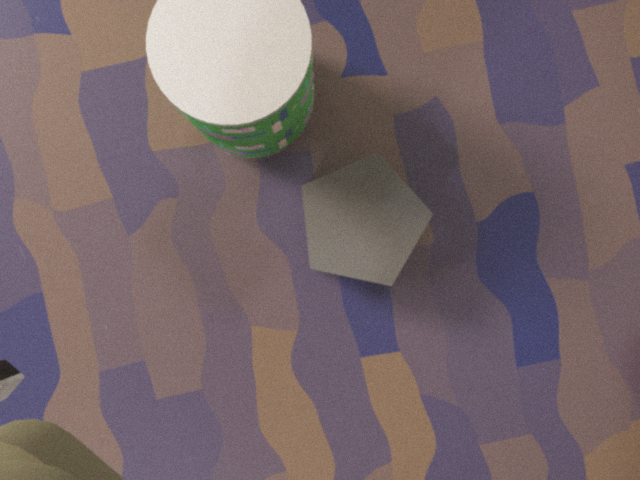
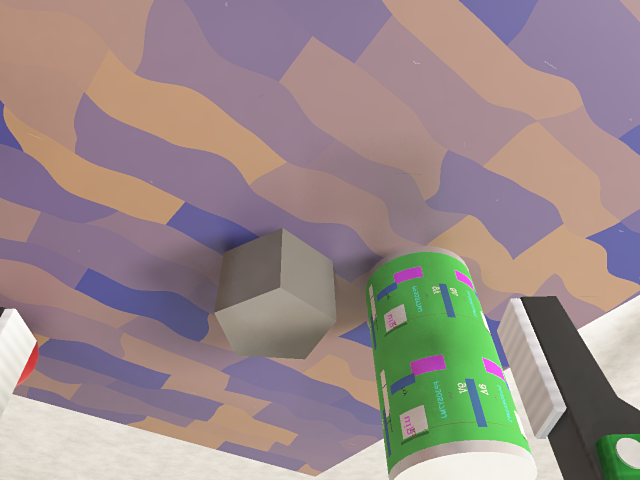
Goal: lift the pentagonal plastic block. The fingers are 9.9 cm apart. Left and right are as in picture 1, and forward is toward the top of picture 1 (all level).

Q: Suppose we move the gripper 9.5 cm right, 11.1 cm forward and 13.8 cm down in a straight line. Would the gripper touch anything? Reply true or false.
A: true
